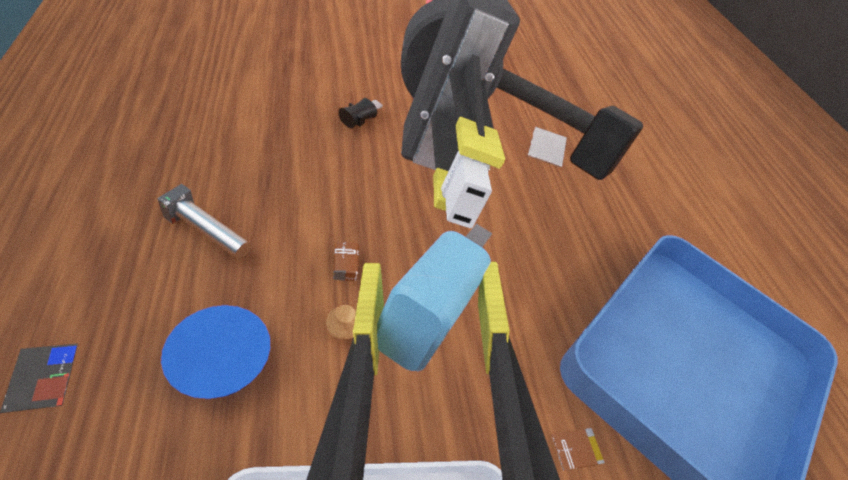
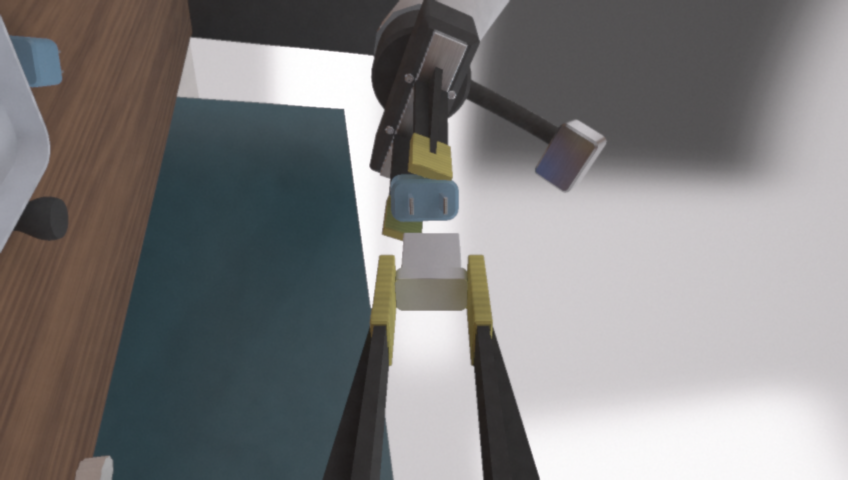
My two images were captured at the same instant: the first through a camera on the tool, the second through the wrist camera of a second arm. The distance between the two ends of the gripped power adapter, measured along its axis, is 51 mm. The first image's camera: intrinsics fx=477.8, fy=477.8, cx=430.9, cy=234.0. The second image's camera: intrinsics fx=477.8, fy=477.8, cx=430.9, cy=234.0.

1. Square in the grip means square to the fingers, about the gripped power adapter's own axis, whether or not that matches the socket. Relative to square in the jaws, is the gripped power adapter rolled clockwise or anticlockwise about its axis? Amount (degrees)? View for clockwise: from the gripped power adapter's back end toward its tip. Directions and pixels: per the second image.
22.3 degrees clockwise

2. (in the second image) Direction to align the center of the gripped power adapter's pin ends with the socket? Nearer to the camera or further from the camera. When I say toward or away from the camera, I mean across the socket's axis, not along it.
further

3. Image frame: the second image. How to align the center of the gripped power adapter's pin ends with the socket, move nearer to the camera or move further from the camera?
further

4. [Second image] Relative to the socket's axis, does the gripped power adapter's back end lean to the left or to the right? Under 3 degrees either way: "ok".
left

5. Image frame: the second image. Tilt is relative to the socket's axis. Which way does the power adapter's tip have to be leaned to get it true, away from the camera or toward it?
Away

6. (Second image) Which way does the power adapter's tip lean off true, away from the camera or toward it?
Toward

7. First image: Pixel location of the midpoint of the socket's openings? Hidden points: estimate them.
[468, 205]

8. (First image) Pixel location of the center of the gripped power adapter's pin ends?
[476, 242]

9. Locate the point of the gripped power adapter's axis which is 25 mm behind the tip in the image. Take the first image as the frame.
[446, 281]

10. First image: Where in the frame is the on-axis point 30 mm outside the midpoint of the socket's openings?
[475, 255]

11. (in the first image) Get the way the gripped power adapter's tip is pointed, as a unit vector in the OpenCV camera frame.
[0.44, -0.46, 0.77]

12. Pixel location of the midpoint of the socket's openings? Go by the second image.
[431, 245]

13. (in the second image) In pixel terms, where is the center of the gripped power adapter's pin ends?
[428, 206]

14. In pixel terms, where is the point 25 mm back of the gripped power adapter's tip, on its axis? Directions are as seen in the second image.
[424, 198]

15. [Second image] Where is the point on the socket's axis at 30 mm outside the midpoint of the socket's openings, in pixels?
[431, 197]

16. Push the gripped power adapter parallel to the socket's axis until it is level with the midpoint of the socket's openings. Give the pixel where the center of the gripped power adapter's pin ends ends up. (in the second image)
[428, 241]

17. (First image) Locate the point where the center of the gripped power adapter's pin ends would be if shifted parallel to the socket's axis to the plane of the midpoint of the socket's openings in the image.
[471, 208]

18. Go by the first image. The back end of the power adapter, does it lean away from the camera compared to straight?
No
